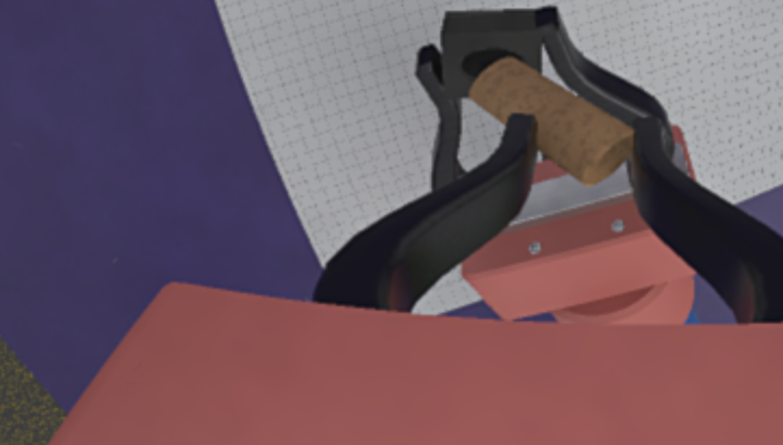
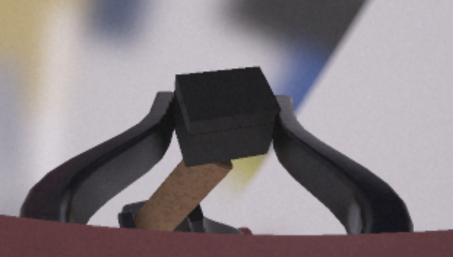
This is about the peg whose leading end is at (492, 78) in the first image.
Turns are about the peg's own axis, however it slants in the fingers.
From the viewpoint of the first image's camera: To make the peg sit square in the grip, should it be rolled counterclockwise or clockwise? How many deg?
Clockwise, 26.8°

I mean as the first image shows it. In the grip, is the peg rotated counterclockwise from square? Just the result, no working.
Yes

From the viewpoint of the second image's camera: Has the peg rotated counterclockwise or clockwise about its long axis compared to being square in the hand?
Clockwise

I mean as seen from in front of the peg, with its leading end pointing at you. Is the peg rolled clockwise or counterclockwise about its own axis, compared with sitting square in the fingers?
Clockwise
